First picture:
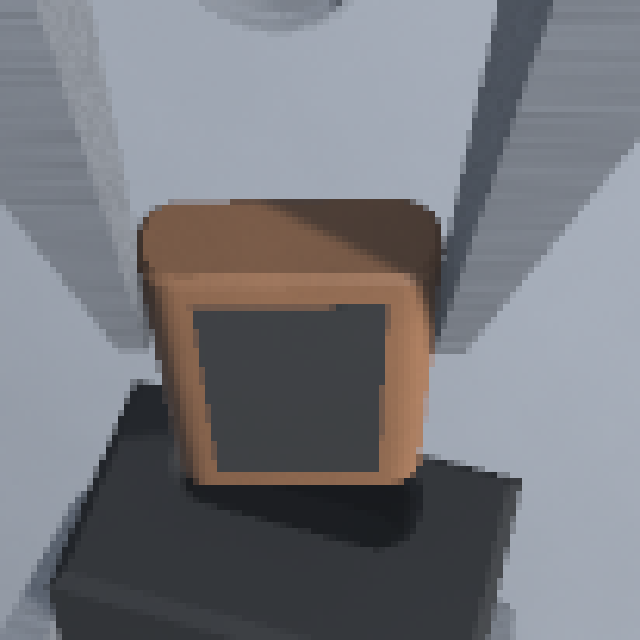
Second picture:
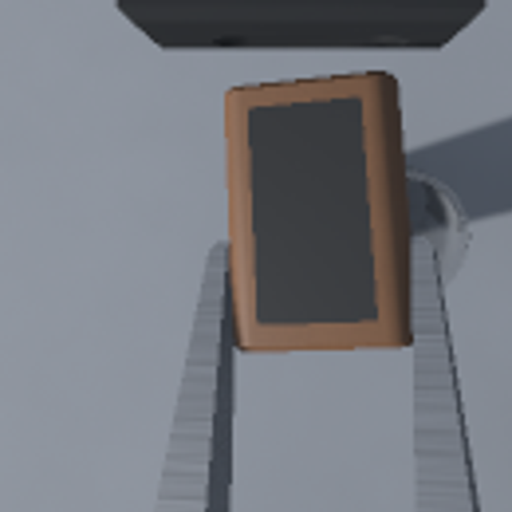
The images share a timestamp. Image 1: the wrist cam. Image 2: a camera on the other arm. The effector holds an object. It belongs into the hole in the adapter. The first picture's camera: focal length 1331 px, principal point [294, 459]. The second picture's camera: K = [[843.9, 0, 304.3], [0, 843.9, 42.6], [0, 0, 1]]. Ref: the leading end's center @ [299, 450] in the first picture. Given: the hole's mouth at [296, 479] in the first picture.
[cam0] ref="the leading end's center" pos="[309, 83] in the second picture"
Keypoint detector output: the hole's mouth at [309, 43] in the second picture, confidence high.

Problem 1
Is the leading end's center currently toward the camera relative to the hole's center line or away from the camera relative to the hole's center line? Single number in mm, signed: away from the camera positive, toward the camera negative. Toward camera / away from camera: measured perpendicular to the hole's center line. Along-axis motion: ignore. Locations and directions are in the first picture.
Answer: +0.1
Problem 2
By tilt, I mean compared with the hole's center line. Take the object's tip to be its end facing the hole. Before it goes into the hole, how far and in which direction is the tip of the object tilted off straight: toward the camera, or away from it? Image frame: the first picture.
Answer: 4.1° away from the camera
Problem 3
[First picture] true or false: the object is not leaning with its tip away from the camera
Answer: false
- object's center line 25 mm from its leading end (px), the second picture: [317, 203]
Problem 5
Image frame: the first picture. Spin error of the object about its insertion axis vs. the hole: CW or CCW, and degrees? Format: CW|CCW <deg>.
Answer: CCW 15.2
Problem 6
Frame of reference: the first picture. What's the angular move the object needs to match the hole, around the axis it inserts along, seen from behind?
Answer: 15.2 degrees clockwise
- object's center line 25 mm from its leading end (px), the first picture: [294, 362]
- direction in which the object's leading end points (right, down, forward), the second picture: [-0.06, -0.97, 0.23]
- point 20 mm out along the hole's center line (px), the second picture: [310, 138]
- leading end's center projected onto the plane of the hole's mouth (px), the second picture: [309, 43]
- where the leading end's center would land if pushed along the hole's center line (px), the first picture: [296, 479]
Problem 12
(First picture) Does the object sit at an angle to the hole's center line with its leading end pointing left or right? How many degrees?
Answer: right, 4.3°
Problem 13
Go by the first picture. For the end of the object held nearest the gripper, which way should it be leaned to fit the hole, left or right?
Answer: right
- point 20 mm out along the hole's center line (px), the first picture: [303, 409]
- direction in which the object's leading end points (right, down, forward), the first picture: [0.03, 0.48, 0.88]
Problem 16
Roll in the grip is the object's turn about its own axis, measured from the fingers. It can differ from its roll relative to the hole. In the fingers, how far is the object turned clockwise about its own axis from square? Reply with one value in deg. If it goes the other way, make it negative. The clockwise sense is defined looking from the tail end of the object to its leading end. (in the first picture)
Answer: 0.0
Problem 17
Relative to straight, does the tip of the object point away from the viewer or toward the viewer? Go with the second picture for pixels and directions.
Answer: away
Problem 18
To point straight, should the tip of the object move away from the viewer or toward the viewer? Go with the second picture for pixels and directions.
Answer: toward
